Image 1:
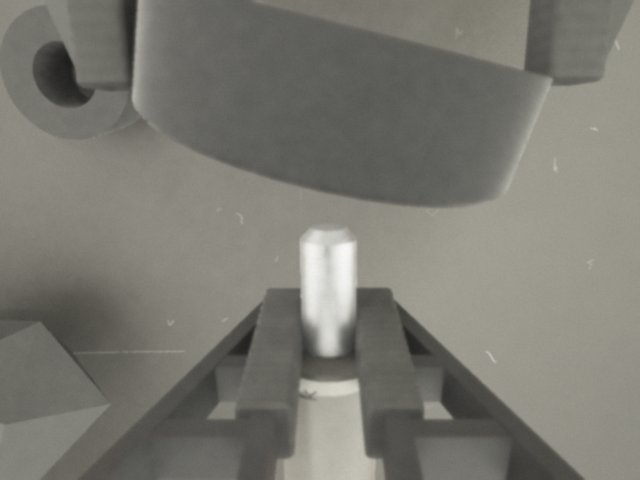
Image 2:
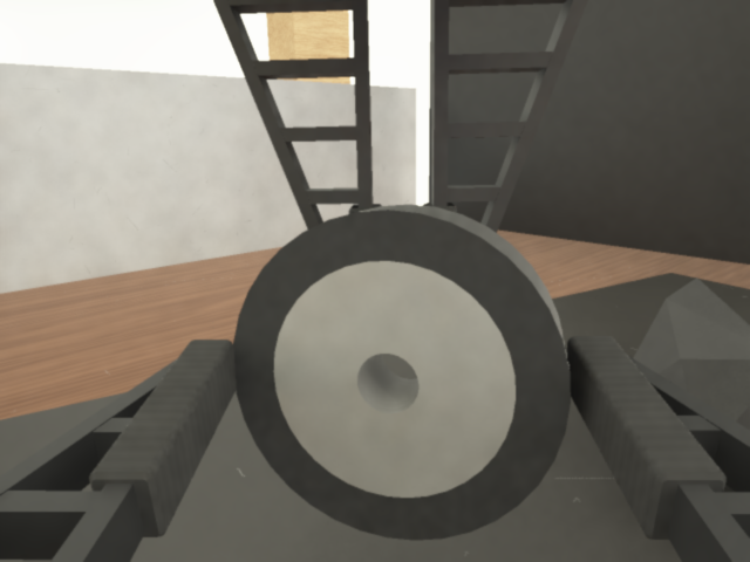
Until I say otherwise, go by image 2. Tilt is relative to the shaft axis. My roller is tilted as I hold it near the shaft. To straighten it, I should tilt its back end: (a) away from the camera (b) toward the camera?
a

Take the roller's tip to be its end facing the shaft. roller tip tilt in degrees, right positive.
13

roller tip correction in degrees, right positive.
-13

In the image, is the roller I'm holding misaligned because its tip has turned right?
Yes

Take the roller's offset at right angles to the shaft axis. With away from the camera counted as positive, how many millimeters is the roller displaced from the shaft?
-4.0 mm
